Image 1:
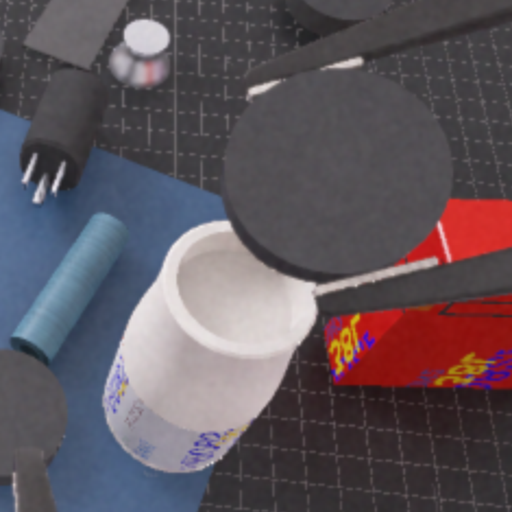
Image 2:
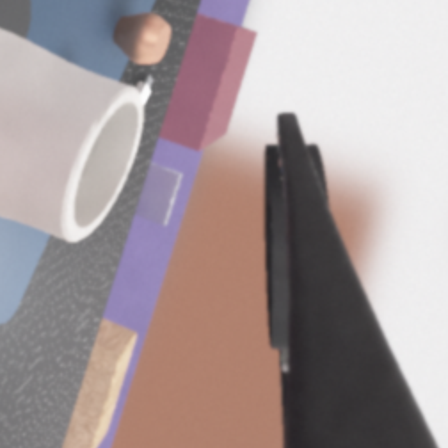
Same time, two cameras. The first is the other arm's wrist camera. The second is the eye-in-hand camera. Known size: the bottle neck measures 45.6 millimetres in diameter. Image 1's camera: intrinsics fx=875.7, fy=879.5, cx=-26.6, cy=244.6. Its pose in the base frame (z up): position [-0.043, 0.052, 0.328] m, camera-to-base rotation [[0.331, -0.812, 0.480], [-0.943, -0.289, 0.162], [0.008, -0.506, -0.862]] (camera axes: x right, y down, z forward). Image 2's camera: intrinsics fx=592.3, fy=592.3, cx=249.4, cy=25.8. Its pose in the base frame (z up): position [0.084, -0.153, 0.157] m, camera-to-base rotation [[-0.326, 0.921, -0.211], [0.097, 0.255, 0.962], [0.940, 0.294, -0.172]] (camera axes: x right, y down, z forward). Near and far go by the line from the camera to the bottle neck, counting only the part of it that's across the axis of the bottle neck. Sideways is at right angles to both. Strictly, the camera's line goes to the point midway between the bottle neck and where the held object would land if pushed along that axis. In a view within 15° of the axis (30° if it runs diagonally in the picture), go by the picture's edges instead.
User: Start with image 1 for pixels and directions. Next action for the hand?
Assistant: Swing the held cap's tail end 21.0° away from the viewer, pivoting on its leading end. Shift the held cap 5.3 mm to the left and 5.5 mm toward the viewer. Then push it straight on.
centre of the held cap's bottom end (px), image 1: [325, 185]
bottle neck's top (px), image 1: [240, 285]
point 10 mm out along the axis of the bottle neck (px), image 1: [250, 269]
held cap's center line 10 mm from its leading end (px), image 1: [332, 172]
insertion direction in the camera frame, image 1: [-0.01, 0.51, 0.86]
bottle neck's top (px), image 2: [108, 163]
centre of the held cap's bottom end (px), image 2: [267, 241]
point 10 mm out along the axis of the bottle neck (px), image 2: [140, 175]
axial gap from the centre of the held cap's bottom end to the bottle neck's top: 49.9 mm
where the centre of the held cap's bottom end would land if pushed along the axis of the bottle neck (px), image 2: [95, 176]
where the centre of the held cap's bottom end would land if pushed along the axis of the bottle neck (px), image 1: [265, 281]
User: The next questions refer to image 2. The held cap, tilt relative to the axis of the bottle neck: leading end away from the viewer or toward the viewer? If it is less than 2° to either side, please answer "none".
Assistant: toward
